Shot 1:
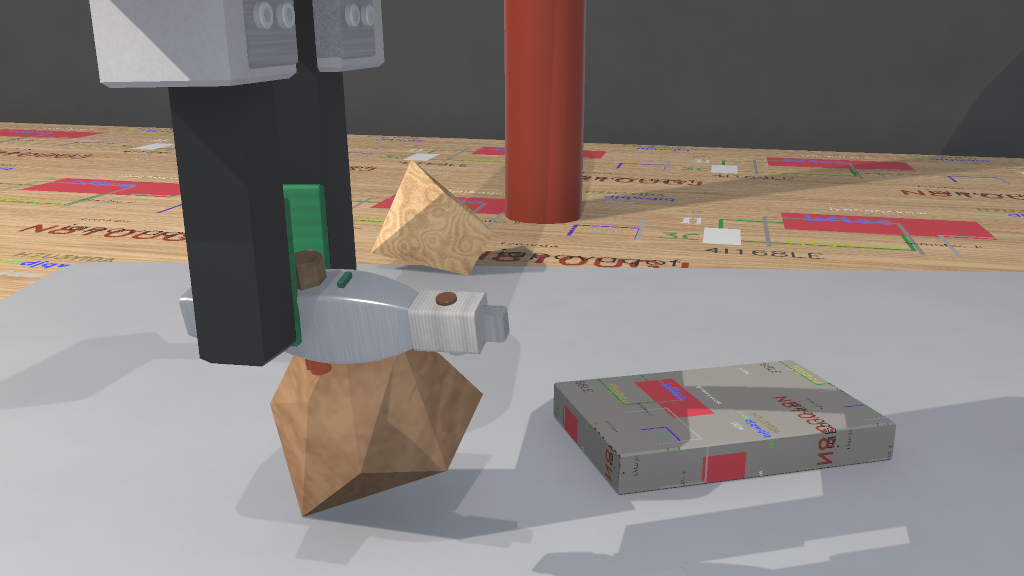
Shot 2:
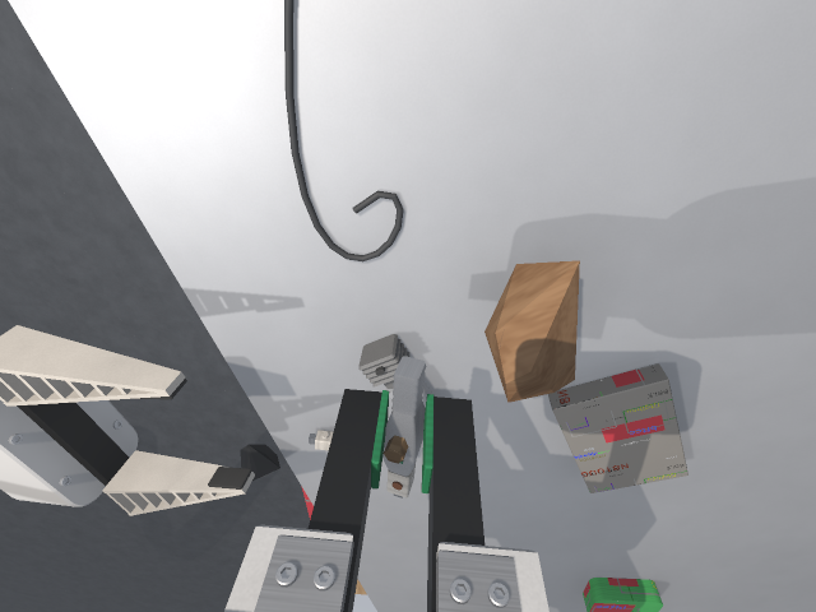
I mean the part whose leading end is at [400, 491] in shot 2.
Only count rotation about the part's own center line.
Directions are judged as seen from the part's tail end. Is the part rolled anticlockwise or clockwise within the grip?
clockwise

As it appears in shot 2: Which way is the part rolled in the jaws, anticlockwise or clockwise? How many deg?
clockwise, 13.9 deg
